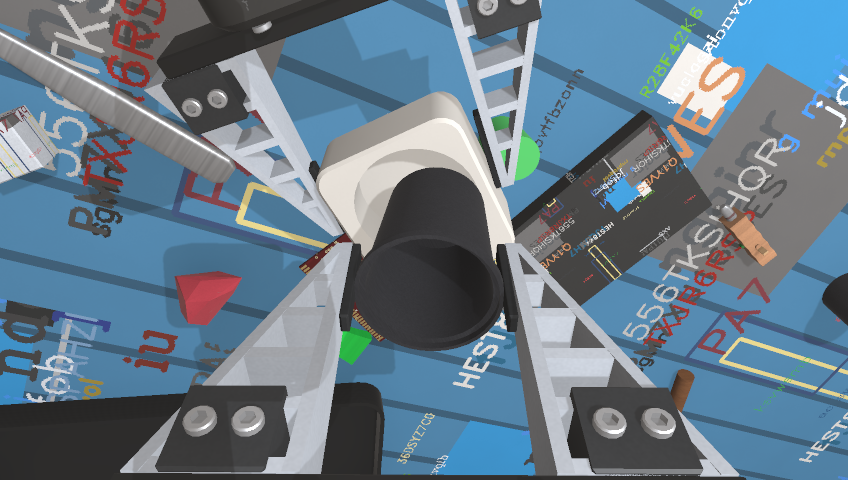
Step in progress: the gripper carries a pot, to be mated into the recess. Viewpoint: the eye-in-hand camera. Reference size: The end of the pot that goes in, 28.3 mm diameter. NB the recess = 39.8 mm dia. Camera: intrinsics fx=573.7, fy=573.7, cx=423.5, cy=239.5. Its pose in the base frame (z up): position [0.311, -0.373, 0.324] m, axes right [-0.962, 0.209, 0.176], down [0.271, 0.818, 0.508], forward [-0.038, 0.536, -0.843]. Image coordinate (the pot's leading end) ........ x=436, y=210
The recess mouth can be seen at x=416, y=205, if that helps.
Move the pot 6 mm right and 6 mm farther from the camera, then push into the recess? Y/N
No. That move goes the wrong way. Swing the pot's back end 3 degrees right, pivoting on its leading end. Shift the pot 6 mm left and 6 mm farther from the camera. Then guide it straight in.
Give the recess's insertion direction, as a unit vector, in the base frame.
[-0.19, -0.03, -0.98]
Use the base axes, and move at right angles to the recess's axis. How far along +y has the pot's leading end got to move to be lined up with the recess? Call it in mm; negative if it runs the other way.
4
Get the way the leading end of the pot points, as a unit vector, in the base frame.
[-0.25, -0.01, -0.97]
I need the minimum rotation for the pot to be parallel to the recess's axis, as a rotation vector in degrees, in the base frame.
[-1, -3, 0]
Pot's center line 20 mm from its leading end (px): x=432, y=249
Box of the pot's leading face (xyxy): [389, 167, 484, 248]
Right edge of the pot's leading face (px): x=484, y=211
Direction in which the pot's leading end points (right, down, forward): [0.07, -0.57, 0.82]
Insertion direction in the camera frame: [0.01, -0.58, 0.82]
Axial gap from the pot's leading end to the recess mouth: 11 mm
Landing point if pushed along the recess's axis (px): x=436, y=190
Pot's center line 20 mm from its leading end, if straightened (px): x=437, y=250
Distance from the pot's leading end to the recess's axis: 8 mm
